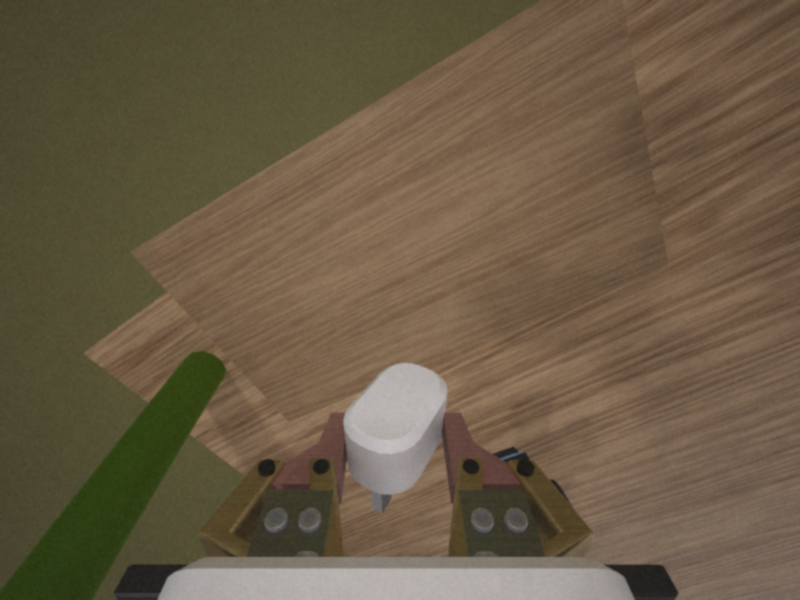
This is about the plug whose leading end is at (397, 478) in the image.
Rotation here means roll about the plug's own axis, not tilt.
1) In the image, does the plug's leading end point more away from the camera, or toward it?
away
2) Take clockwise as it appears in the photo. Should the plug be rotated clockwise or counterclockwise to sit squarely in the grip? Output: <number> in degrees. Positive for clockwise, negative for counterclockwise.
-30
